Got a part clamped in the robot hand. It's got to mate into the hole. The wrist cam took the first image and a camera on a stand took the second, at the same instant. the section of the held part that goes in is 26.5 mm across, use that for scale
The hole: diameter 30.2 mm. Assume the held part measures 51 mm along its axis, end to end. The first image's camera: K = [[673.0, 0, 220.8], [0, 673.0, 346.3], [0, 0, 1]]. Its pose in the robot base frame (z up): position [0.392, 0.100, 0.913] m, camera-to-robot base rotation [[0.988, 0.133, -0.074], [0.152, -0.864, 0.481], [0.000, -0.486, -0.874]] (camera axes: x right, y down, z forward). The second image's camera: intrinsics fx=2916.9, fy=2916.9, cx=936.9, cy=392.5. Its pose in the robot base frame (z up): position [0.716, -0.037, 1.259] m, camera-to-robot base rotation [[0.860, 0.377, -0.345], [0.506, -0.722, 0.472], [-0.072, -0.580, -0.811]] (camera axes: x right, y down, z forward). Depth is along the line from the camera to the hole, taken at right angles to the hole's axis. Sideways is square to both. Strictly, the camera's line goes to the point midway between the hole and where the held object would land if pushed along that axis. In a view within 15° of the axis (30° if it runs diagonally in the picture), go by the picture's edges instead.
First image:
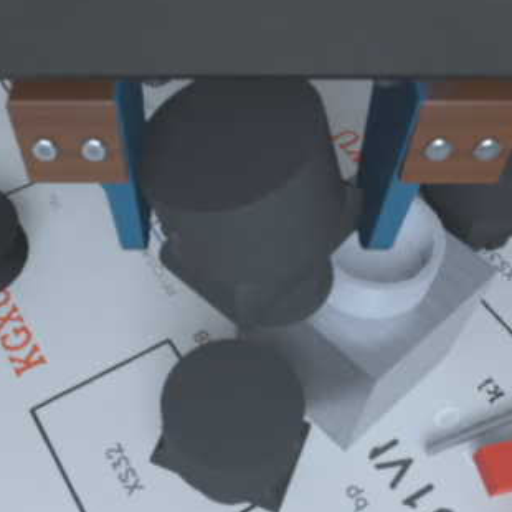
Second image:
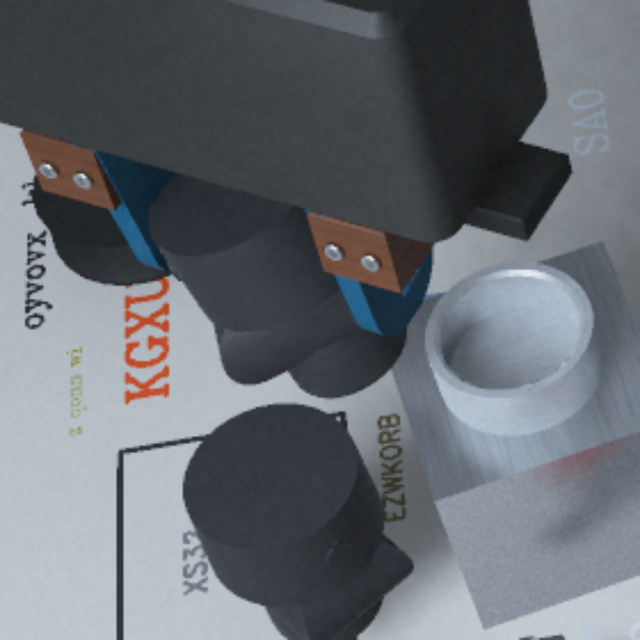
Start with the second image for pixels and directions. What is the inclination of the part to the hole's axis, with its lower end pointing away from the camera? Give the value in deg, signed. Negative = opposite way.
-12
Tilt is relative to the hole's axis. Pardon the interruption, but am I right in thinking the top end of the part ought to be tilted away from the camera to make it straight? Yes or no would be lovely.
No
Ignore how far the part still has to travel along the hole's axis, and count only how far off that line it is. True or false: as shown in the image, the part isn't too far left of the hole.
False
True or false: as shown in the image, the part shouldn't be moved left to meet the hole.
True
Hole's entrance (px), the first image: (378,234)
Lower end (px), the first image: (282,284)
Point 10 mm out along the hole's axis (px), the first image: (386,210)
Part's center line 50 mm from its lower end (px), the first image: (227,139)
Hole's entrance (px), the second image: (509,328)
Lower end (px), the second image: (352,352)
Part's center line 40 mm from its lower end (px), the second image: (260,224)
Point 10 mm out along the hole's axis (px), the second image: (500,300)
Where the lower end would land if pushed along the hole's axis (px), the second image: (356,363)
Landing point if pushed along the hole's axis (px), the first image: (281,292)
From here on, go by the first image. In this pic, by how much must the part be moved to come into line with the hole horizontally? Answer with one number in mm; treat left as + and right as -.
-21.2 mm
